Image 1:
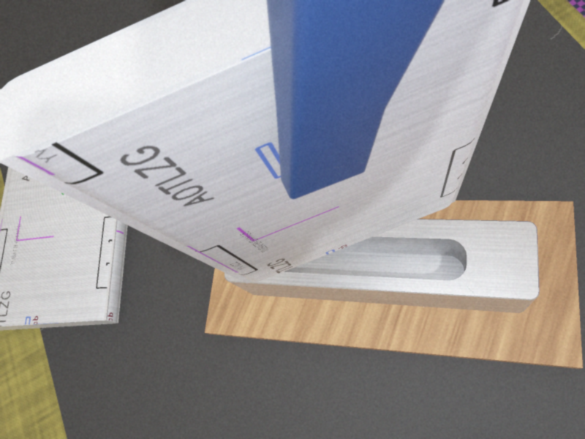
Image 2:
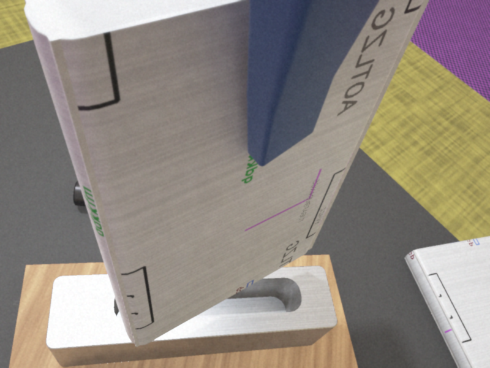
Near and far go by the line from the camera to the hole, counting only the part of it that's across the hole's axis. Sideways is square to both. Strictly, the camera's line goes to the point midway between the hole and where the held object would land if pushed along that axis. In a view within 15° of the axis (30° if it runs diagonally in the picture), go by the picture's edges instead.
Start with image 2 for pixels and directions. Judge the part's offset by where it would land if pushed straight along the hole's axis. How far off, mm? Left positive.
-2 mm

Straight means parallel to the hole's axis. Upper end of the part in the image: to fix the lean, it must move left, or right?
right

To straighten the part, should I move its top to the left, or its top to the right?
Top to the right

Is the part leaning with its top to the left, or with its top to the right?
Top to the left

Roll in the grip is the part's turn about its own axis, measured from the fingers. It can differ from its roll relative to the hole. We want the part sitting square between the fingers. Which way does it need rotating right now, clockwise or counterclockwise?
It needs rotating counterclockwise, by 5°.

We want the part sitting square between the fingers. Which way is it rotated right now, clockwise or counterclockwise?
Right now it's rotated clockwise, by 5°.

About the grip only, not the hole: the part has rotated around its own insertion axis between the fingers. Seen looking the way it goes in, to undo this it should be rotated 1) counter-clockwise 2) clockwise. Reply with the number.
1

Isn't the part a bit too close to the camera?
Yes

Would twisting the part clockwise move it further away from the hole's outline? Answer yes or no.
No

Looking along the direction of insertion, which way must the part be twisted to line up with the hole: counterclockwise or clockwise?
clockwise

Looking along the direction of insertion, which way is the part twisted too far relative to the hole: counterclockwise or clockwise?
counterclockwise
